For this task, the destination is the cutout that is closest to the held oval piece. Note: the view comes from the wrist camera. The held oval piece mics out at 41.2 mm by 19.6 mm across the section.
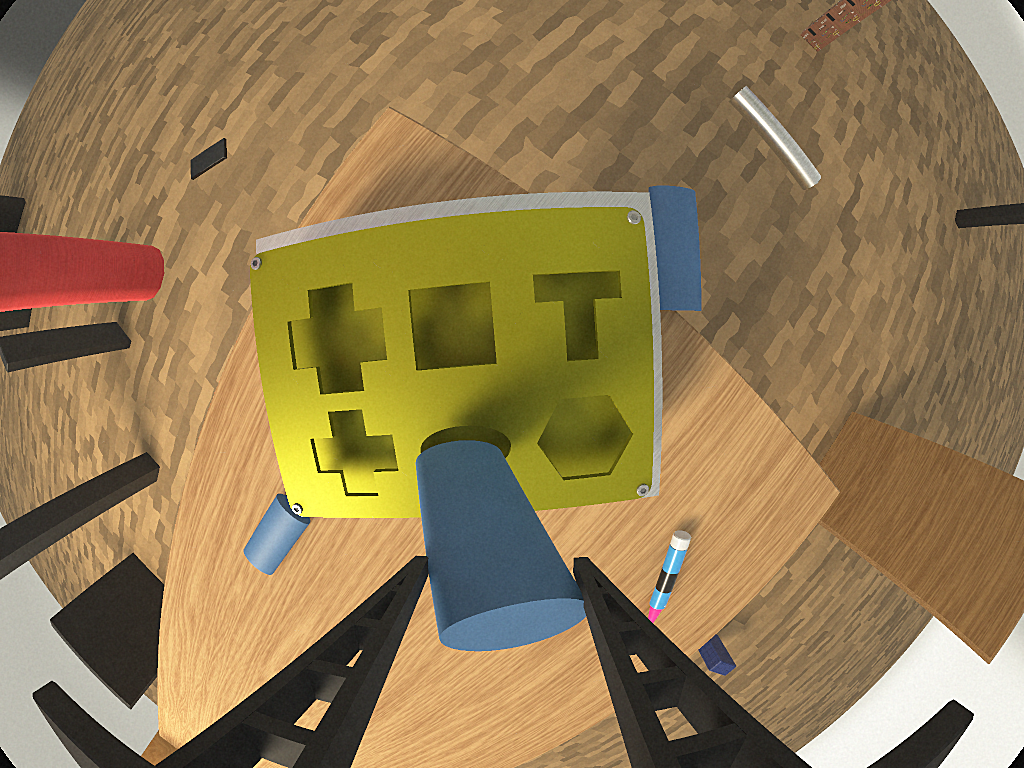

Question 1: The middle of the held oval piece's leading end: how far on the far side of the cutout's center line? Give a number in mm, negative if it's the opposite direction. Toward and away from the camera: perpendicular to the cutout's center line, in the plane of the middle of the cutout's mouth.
1
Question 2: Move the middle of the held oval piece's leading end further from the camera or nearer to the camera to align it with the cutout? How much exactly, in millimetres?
1 mm nearer
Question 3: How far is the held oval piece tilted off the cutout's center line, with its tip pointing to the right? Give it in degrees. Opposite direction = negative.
-16
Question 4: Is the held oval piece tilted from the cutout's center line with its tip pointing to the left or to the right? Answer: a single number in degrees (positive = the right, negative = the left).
-16
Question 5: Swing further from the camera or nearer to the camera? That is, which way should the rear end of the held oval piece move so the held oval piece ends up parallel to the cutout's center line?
nearer
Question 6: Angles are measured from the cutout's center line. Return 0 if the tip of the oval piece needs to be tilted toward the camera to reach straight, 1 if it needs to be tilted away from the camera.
1
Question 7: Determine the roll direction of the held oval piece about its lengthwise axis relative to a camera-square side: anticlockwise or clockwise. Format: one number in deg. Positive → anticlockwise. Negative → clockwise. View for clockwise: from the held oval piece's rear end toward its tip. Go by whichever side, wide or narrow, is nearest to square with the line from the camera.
-13
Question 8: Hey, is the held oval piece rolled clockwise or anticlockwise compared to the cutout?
clockwise
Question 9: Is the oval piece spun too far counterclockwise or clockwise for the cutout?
Clockwise
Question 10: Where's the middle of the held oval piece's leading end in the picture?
(459, 459)
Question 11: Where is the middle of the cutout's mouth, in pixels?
(465, 449)
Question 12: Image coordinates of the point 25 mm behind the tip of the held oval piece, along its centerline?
(468, 487)
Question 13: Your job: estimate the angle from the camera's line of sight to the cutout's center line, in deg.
21
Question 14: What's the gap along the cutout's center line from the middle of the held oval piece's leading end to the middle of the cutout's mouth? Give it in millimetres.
12 mm
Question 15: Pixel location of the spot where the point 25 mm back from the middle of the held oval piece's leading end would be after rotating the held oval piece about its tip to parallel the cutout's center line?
(452, 482)
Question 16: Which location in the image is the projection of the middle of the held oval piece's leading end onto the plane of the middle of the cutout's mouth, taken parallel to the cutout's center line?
(462, 450)
